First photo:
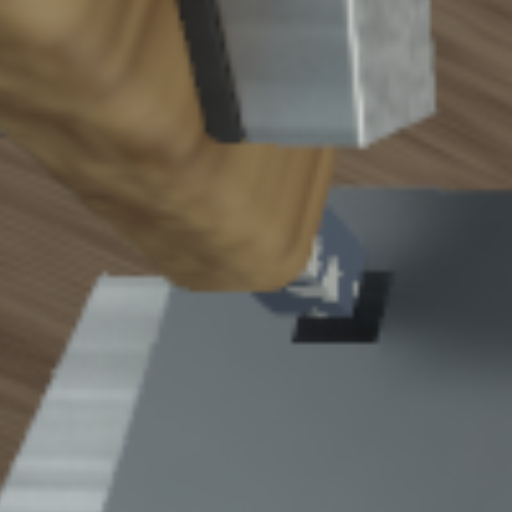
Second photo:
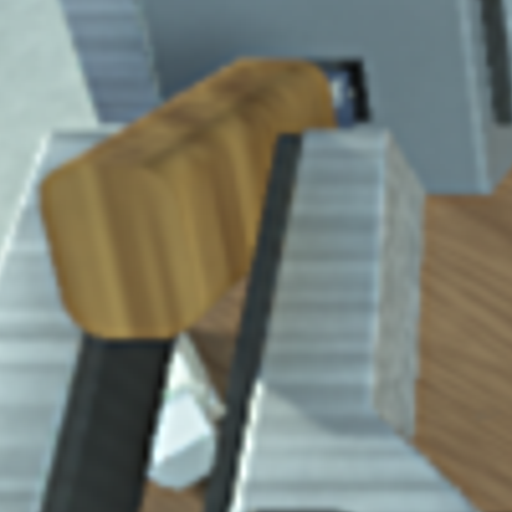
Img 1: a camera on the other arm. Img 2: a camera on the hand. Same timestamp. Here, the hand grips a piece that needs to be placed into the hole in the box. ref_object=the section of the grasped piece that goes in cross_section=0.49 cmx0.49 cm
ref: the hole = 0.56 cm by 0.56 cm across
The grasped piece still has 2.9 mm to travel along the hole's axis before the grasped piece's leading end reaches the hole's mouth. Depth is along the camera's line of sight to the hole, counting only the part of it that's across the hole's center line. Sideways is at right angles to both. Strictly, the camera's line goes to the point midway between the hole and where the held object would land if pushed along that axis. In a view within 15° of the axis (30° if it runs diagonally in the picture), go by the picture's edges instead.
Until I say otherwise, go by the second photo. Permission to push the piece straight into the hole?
Yes. It's lined up and straight, so guide it straight in.
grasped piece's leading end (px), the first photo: [323, 284]
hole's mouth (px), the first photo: [343, 306]
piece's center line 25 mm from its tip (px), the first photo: [89, 35]
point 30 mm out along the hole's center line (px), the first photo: [63, 7]
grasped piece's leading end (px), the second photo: [324, 99]
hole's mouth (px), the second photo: [335, 90]
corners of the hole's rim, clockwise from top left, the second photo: [298, 59], [363, 59], [371, 121], [308, 121]
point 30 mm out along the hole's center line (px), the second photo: [186, 202]
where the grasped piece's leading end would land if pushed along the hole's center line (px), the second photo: [335, 90]
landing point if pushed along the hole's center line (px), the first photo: [343, 306]
